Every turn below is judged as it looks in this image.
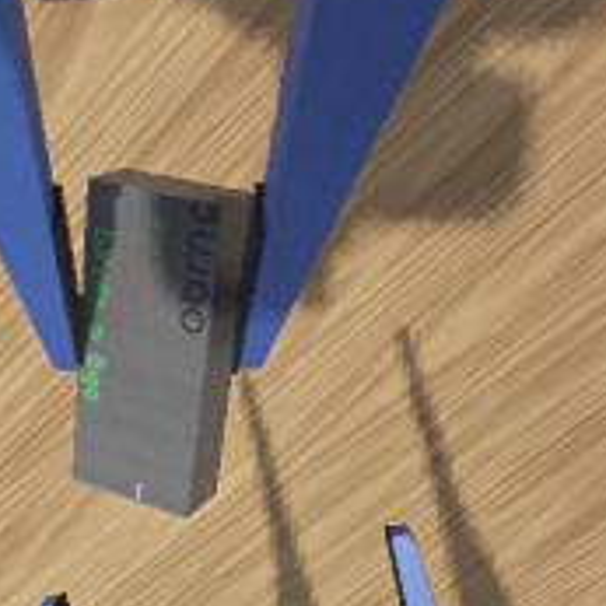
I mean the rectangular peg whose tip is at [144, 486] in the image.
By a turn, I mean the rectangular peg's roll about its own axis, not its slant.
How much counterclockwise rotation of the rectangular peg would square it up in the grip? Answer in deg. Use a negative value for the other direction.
29
